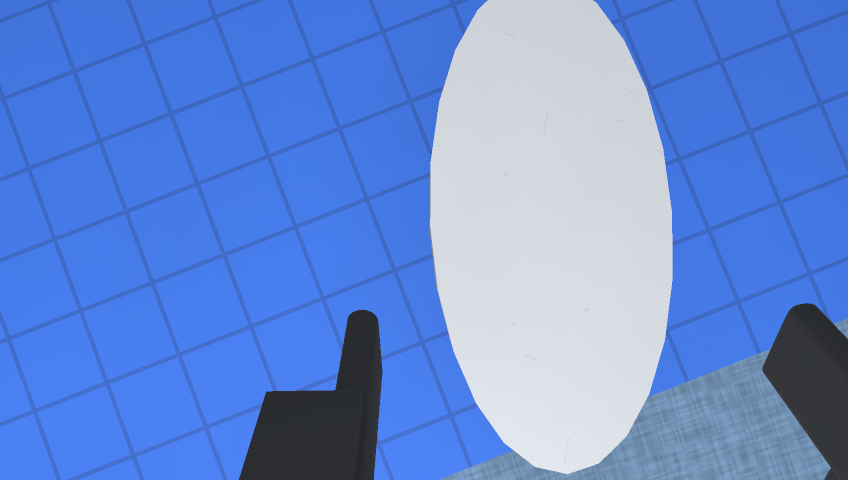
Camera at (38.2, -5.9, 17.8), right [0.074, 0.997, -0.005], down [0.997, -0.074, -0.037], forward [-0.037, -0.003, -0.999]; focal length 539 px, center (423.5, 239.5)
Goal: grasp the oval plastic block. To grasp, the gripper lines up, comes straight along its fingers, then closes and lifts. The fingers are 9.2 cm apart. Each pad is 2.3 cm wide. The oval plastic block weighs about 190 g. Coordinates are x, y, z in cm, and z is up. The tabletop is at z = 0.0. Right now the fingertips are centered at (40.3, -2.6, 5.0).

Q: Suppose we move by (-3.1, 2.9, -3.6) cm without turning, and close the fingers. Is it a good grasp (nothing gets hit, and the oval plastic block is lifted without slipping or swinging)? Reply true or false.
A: false

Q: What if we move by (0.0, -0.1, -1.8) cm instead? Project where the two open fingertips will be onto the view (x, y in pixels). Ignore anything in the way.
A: (382, 333) and (723, 328)

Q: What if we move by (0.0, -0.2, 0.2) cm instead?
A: (372, 345) and (768, 339)
